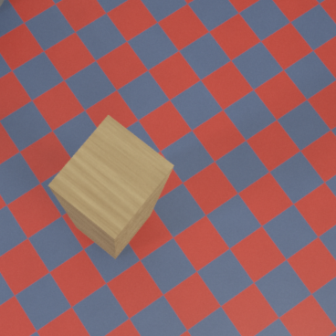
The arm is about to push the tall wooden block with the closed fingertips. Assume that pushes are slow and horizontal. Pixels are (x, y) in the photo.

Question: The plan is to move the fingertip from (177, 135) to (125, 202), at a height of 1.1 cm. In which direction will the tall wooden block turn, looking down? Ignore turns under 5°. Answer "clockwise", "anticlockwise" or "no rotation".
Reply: no rotation
